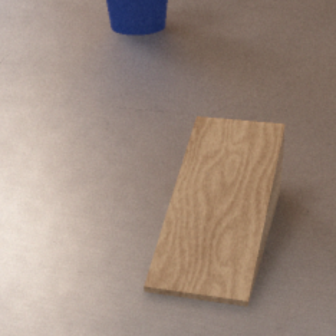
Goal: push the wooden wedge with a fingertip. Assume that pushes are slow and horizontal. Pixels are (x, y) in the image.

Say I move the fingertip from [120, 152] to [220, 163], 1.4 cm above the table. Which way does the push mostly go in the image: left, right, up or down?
right

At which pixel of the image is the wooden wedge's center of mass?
[225, 197]

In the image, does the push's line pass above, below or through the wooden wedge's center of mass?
Above it

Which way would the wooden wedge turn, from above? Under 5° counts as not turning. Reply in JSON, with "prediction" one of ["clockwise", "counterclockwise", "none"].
{"prediction": "clockwise"}
